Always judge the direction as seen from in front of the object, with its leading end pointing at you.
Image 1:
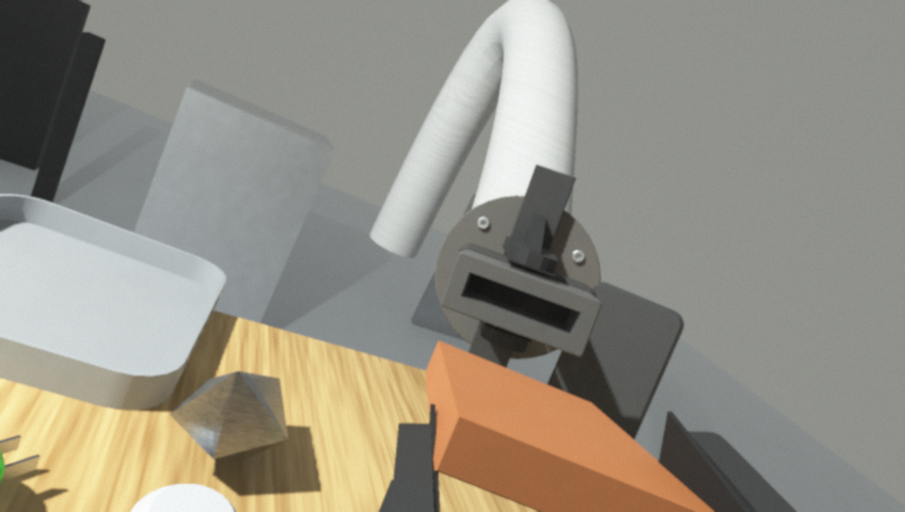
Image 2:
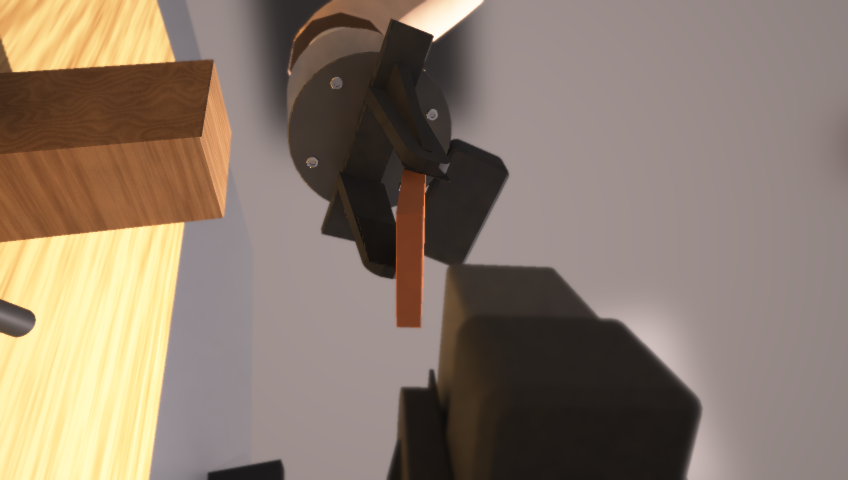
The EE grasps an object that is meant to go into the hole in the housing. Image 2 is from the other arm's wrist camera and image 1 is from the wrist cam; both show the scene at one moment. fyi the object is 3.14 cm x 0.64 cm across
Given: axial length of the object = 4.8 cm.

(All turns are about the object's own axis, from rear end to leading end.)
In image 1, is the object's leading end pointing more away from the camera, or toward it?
away
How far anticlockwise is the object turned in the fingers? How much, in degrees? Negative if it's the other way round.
20
